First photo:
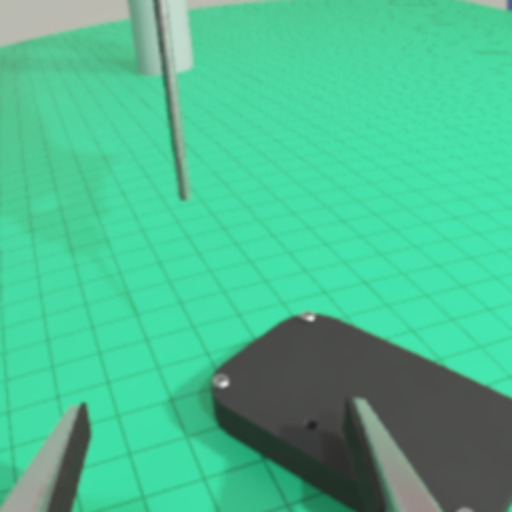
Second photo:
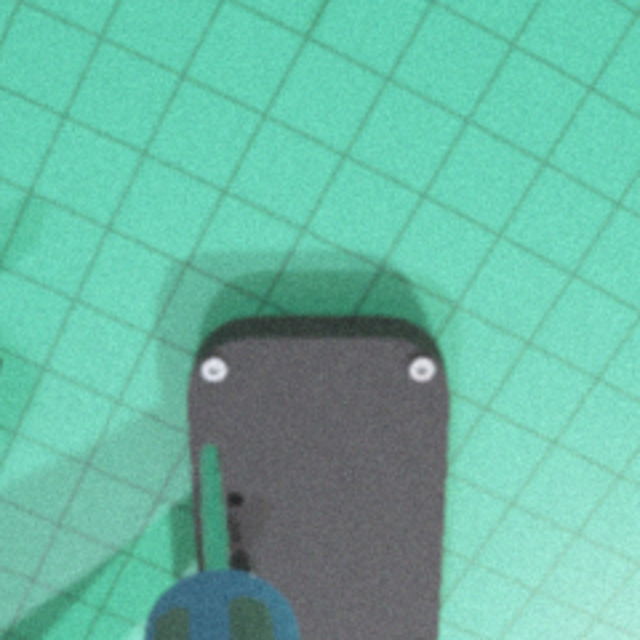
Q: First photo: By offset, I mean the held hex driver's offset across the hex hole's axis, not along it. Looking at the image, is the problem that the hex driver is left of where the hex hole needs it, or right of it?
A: It's left of it.
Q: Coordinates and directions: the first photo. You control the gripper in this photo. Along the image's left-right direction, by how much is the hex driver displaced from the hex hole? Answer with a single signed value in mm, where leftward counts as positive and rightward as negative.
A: +25.0 mm
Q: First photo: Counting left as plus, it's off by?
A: 25.0 mm
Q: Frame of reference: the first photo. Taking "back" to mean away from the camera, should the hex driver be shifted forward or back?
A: forward
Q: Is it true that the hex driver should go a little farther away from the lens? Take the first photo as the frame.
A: No
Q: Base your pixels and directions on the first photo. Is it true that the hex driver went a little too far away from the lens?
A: Yes
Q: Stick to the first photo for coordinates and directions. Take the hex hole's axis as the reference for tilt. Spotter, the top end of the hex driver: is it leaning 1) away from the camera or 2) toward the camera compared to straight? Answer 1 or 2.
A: 1
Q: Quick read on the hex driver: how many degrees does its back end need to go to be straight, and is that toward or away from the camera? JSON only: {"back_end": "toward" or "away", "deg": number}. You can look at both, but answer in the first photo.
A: {"back_end": "toward", "deg": 10}
